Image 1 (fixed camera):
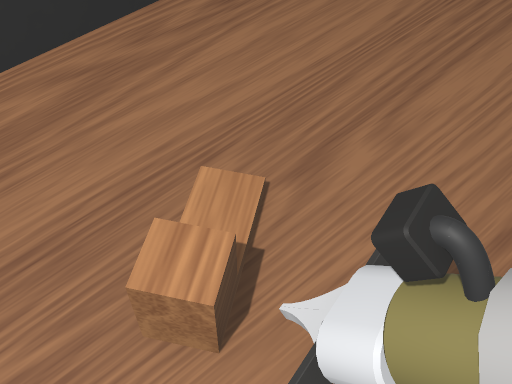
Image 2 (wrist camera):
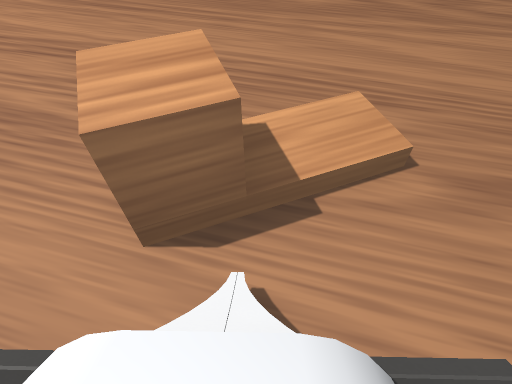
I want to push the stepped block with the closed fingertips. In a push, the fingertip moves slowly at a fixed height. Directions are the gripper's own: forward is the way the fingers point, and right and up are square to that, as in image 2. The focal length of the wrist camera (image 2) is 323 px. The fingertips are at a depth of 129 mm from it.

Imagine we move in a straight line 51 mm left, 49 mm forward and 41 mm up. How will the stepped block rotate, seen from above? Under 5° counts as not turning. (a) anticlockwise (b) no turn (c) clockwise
c

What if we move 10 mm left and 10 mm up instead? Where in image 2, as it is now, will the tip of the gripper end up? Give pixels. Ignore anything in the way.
[213, 258]
